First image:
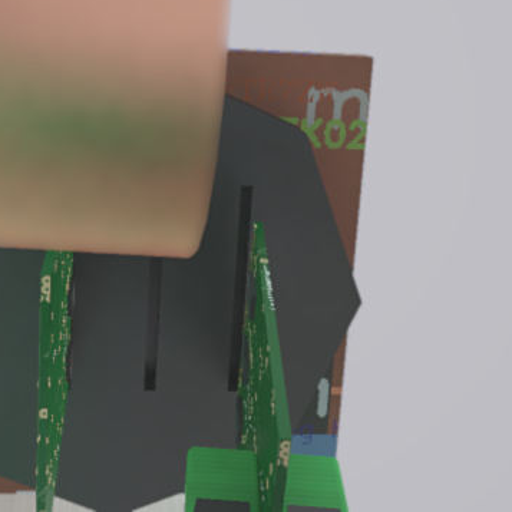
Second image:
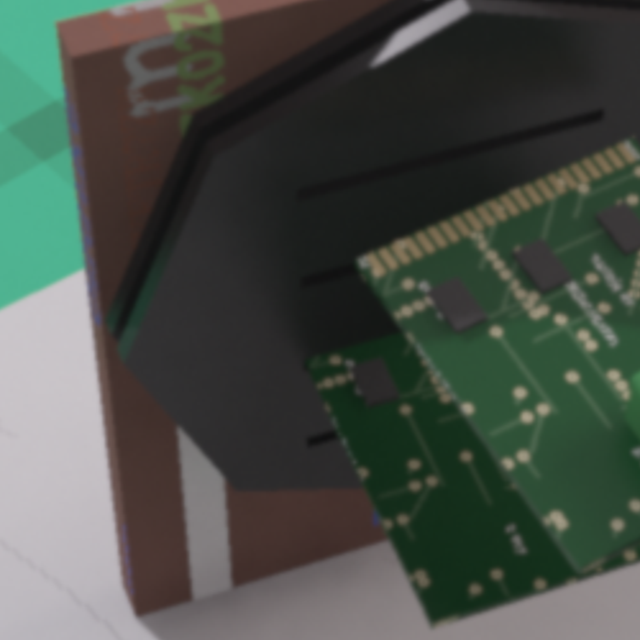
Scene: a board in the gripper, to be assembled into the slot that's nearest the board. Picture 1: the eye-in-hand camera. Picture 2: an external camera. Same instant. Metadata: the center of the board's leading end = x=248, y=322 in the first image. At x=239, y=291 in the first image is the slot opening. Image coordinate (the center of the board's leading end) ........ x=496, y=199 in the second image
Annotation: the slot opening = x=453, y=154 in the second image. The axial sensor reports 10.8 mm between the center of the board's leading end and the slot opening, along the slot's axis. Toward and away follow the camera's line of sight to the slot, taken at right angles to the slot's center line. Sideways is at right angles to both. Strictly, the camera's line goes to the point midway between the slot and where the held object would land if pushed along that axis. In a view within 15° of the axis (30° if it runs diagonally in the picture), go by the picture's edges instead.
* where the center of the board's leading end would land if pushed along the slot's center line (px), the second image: x=468, y=149
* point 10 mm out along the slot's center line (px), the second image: x=478, y=201
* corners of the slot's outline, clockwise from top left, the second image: x=297, y=189, x=604, y=108, x=603, y=120, x=297, y=201
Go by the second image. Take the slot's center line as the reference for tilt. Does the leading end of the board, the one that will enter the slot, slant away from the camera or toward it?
toward
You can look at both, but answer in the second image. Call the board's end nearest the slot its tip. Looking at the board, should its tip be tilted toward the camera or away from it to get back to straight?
away
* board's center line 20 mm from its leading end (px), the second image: x=572, y=298
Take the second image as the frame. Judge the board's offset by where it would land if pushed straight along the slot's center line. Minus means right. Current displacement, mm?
-2.3 mm
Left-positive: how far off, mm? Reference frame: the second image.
-2.3 mm
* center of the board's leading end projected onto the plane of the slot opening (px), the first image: x=240, y=301
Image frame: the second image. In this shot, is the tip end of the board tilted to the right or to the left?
It's tilted to the left.
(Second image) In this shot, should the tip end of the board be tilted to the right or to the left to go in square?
It should be tilted to the right.
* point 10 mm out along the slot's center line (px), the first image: x=247, y=310
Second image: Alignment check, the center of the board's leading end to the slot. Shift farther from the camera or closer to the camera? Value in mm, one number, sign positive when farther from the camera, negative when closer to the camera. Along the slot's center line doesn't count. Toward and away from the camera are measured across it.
-0.7
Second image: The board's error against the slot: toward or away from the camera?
Away
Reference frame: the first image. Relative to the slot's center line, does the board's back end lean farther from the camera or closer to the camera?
farther
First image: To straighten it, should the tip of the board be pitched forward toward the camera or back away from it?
The tip should be pitched back away from the camera.
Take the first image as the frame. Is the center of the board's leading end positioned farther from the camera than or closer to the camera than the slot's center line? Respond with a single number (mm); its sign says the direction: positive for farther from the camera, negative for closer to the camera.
2.3
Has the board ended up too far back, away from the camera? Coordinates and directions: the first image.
Yes
